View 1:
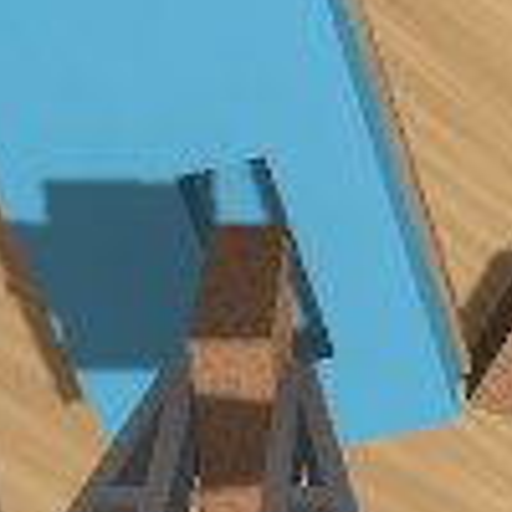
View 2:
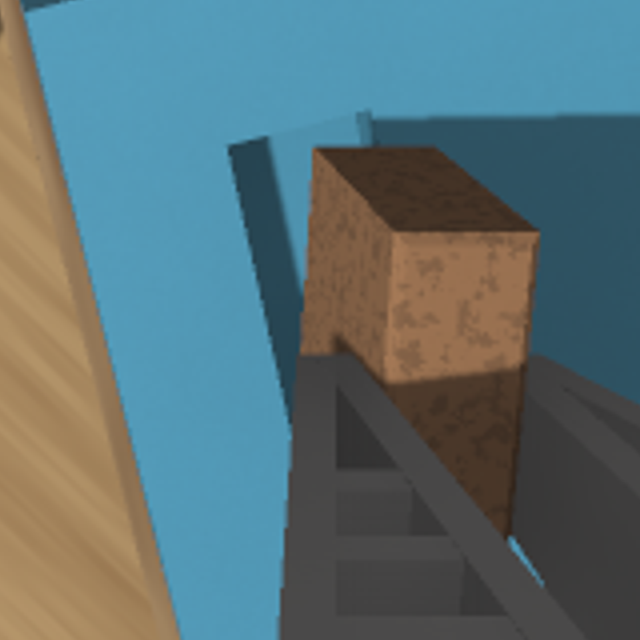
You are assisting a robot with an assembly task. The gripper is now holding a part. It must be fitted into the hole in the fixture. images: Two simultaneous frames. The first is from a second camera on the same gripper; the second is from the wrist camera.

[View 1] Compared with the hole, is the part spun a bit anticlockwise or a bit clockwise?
clockwise

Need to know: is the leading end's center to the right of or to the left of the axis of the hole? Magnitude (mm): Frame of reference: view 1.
1 mm right

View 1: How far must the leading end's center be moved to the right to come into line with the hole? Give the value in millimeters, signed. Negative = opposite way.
-1

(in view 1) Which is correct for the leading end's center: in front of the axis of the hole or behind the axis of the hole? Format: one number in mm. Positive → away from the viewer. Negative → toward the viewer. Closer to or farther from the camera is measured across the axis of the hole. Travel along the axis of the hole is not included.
2

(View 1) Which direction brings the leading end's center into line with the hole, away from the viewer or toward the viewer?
toward

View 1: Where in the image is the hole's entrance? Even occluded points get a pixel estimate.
(258, 269)

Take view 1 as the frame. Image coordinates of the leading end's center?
(255, 318)

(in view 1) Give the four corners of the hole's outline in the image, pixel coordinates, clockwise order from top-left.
(174, 177), (265, 155), (336, 356), (251, 374)

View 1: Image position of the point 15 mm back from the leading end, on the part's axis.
(244, 387)

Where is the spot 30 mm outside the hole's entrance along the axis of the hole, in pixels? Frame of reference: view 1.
(236, 404)

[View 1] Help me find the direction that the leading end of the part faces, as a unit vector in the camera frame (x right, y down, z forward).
[0.00, -0.46, 0.89]

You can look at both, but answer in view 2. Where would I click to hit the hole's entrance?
(336, 307)

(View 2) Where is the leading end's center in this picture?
(358, 324)

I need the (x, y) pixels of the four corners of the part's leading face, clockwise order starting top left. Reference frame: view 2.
(319, 152), (422, 152), (395, 486), (298, 486)

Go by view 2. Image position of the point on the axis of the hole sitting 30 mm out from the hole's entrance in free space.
(428, 436)

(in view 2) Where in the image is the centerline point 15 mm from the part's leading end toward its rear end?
(405, 388)

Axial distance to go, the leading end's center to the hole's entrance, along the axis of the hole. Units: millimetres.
9 mm

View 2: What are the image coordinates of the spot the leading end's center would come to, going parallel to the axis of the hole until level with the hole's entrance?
(333, 289)

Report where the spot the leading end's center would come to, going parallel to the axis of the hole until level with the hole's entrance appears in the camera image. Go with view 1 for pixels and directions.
(261, 279)
